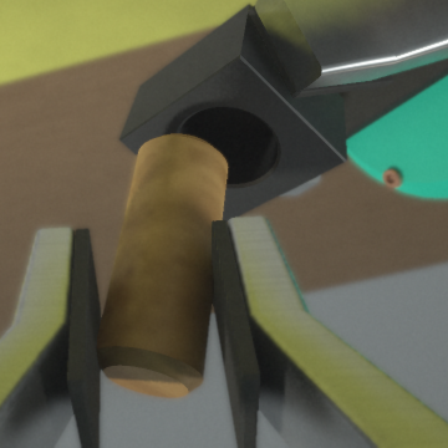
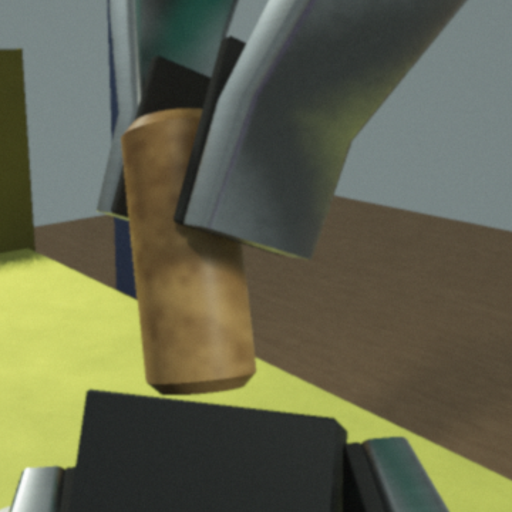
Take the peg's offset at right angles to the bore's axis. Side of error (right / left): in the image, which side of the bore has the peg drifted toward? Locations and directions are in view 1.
Left
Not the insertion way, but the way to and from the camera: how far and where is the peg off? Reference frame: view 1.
1.2 mm too far from the camera
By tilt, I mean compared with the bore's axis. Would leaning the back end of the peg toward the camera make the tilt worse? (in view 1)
No
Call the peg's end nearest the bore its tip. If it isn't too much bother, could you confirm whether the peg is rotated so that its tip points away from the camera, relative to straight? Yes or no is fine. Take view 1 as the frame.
No
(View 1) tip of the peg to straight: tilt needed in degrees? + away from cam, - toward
+15°
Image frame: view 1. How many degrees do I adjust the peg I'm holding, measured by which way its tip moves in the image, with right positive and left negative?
3°
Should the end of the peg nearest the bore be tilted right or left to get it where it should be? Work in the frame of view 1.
right
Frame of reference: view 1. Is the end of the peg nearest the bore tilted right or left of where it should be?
left
